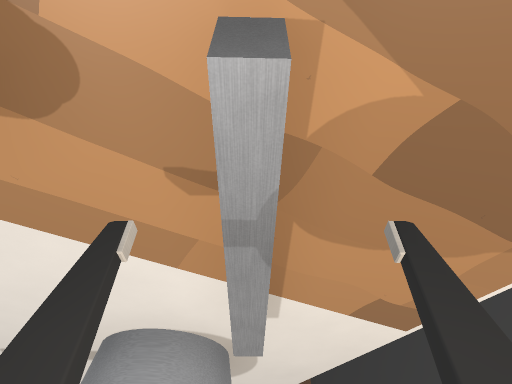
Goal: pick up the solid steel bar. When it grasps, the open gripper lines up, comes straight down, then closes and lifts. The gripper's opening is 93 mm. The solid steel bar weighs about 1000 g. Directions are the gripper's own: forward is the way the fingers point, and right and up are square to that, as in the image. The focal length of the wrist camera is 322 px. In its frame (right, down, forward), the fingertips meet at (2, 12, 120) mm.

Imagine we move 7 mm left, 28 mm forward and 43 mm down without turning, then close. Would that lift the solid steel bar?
Yes.

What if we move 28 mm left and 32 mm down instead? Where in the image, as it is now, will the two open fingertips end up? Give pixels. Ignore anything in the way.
(91, 270) and (301, 270)

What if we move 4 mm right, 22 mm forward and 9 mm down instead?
(164, 199) and (376, 199)

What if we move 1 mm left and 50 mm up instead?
(80, 103) and (435, 102)

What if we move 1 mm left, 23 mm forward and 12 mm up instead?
(141, 161) and (376, 161)

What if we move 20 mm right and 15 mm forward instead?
(193, 195) and (423, 195)

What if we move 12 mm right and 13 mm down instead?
(174, 244) and (406, 245)
